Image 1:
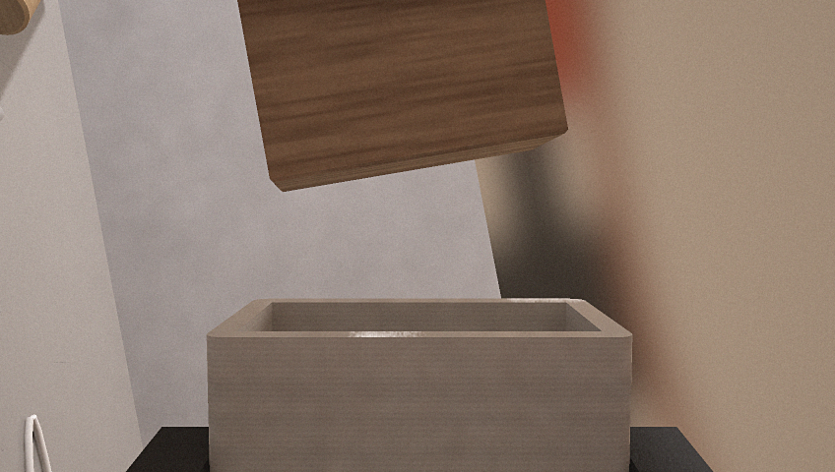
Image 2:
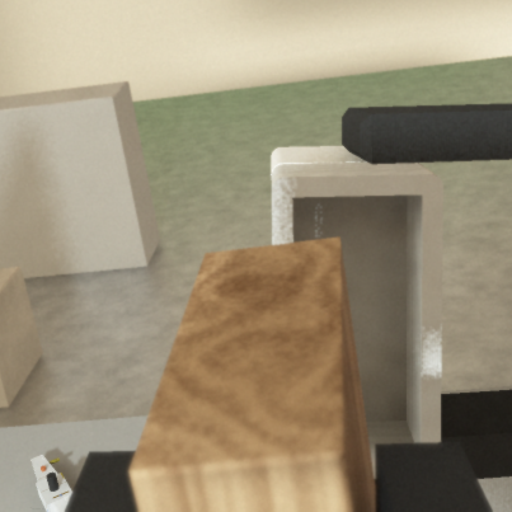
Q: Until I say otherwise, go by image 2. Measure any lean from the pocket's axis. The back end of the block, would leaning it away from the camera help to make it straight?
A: No
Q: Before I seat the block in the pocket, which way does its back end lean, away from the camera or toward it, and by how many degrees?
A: Away from the camera, by 9 degrees.
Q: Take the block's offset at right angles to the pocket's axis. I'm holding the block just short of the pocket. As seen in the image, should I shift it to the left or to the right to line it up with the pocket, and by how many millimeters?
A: To the right, 10.2 mm
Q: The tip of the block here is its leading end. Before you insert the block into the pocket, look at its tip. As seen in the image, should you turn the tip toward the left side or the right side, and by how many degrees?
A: The left side, 6 degrees
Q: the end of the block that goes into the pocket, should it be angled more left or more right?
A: left
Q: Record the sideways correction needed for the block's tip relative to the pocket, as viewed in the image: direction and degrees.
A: Left, 6°
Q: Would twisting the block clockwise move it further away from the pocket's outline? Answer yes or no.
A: No
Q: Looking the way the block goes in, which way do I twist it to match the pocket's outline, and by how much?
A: Clockwise, 7°
